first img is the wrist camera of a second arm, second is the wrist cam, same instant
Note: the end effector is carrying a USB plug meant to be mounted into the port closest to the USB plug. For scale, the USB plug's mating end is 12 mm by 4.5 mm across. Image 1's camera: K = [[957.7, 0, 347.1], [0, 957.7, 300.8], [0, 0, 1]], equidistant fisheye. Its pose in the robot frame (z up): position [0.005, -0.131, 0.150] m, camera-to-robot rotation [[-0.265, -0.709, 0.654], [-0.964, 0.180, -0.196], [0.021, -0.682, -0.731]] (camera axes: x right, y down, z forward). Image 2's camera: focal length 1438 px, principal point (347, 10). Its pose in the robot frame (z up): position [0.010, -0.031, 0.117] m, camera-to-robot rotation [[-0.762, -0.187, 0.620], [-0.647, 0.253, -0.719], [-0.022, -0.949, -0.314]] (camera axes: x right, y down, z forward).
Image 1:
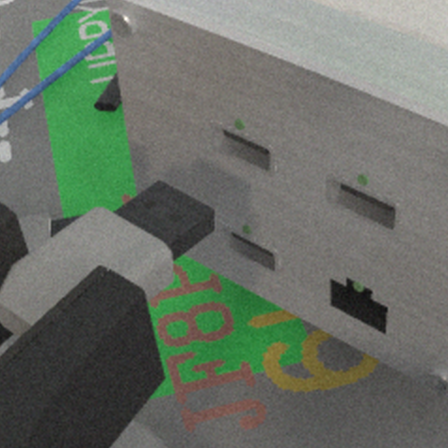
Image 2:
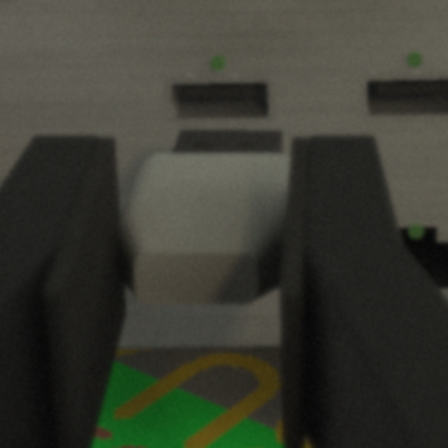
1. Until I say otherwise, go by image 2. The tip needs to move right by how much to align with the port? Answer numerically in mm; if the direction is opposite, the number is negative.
-2.6
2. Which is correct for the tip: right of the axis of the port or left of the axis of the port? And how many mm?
2.6 mm right
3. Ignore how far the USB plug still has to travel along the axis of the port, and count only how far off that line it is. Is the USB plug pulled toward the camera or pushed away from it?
pulled
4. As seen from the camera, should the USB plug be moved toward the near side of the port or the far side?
far
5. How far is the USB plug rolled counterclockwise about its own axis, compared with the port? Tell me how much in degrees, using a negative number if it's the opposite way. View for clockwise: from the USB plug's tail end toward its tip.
-1.3
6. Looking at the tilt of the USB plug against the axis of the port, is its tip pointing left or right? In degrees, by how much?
1.3° right
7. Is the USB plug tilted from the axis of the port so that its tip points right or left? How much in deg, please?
1.3° right
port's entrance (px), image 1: (242, 148)
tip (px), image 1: (187, 204)
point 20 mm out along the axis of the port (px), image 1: (163, 211)
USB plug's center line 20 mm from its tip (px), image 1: (97, 270)
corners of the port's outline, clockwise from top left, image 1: (213, 124), (269, 149), (270, 172), (215, 146)
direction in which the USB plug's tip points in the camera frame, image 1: [0.57, -0.54, 0.61]
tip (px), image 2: (231, 147)
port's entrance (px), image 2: (220, 100)
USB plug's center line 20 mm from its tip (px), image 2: (213, 213)
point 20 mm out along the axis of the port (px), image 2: (204, 165)
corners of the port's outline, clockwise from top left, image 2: (170, 83), (267, 82), (269, 117), (173, 119)
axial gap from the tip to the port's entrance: 17.4 mm
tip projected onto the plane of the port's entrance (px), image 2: (242, 92)
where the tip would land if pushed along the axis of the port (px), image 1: (255, 149)
